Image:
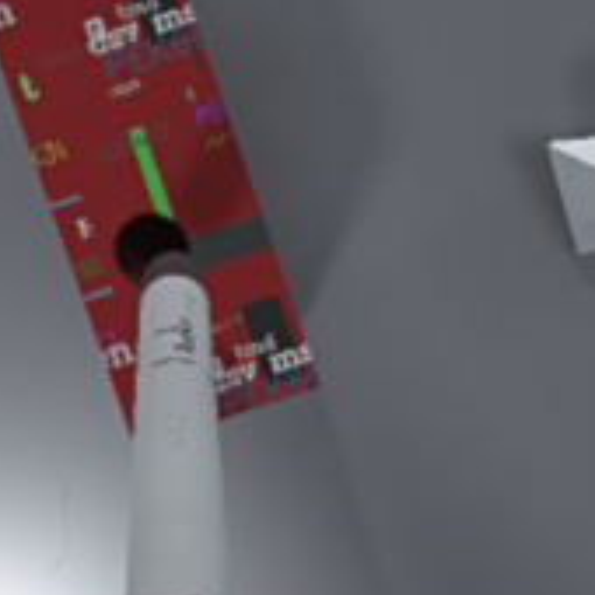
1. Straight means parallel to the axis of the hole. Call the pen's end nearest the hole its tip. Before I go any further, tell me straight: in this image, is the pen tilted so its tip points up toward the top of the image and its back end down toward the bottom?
Yes

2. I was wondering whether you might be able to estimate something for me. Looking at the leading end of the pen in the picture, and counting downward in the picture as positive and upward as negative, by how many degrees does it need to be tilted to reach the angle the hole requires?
+11°

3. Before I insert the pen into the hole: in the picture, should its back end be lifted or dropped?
Lifted

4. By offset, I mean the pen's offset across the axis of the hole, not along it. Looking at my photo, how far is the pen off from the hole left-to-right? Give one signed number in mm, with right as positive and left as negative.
+4.3 mm

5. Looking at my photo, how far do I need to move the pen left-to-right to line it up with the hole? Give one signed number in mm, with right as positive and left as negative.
-4.3 mm

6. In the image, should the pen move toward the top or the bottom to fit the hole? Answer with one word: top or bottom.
top

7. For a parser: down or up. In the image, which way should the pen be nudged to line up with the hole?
up
